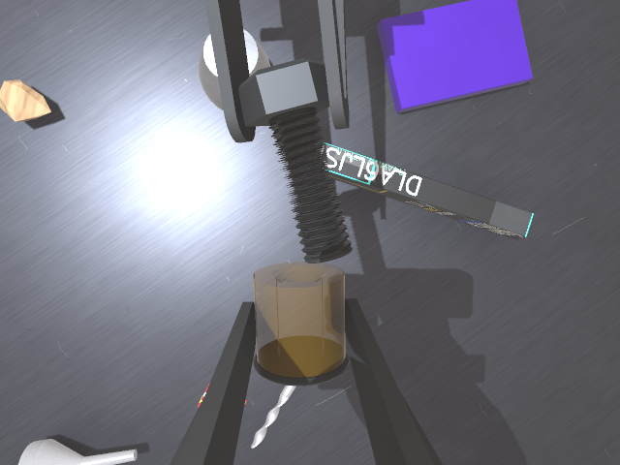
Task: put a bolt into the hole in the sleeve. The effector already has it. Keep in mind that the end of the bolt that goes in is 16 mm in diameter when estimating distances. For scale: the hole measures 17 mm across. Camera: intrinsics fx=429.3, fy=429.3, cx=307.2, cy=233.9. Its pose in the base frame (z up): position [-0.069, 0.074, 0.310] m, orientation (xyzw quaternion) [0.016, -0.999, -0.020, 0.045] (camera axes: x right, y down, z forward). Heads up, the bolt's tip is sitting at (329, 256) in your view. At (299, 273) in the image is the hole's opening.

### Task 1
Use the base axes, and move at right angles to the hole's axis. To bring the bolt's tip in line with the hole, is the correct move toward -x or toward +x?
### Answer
+x
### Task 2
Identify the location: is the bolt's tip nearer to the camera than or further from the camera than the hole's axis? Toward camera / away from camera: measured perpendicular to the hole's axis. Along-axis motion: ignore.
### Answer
nearer
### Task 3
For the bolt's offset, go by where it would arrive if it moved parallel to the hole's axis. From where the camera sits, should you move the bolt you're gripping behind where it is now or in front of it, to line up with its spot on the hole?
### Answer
Behind
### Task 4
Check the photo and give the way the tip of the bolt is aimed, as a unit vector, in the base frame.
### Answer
[-0.29, 0.95, -0.07]
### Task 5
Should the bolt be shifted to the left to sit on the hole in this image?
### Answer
Yes
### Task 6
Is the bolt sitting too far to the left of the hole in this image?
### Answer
No
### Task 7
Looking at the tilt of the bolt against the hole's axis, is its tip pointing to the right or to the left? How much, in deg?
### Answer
13° right
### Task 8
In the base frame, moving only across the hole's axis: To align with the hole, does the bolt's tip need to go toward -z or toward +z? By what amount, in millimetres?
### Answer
21.7 mm -z
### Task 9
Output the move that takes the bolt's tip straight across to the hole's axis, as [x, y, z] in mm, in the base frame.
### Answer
[8.3, -2.7, -21.7]
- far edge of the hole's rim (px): (299, 267)
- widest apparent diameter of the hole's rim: 46 px
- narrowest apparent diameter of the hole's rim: 13 px
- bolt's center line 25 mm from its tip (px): (308, 177)
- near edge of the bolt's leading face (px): (329, 260)
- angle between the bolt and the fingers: 8°
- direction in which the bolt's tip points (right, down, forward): [0.25, 0.96, 0.13]
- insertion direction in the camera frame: [0.02, 0.98, 0.19]
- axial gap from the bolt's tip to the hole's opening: 11.5 mm
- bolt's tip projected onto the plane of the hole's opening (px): (329, 291)
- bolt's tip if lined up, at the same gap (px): (298, 242)
